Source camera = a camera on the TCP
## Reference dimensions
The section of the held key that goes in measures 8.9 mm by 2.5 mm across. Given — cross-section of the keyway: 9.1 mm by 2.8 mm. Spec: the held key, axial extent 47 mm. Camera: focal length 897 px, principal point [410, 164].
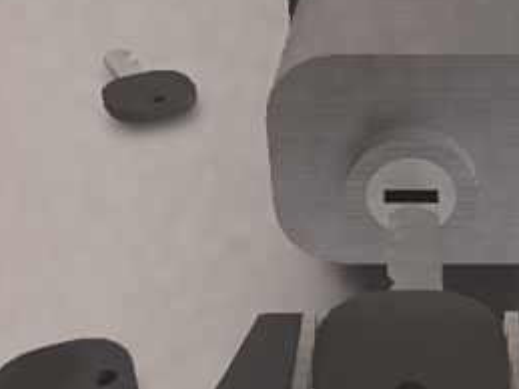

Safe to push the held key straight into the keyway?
Yes. It's lined up and straight, so guide it straight in.

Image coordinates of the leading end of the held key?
[410, 211]

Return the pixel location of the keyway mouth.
[411, 196]

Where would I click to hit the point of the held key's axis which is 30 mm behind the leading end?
[410, 336]

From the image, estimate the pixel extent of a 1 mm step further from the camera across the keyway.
5.1

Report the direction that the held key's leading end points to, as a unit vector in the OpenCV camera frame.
[0.00, -0.51, 0.86]

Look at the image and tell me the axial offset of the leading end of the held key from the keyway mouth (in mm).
4.4 mm

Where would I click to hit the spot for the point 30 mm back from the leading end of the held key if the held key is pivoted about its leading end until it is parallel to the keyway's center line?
[410, 336]

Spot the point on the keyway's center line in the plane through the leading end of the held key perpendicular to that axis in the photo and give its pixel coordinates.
[411, 211]

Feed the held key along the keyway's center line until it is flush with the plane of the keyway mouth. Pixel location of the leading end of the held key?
[410, 196]
